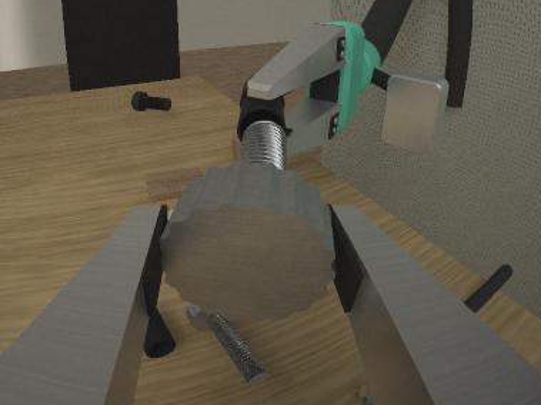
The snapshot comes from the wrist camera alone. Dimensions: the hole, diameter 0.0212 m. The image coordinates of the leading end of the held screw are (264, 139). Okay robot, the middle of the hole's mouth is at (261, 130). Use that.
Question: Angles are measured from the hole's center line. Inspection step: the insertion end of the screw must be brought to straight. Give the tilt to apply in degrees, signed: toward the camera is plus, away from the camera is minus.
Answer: -4°

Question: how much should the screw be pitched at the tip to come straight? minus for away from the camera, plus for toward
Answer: -4°

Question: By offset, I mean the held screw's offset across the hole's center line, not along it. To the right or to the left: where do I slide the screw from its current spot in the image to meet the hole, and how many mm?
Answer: To the left, 2 mm

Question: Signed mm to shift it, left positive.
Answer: 2 mm
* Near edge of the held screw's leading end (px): (265, 120)
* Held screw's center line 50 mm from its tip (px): (255, 207)
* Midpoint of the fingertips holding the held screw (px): (246, 224)
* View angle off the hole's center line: 21°
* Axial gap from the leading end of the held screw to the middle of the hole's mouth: 13 mm
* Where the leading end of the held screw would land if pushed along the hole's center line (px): (264, 129)
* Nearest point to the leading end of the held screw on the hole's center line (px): (261, 141)
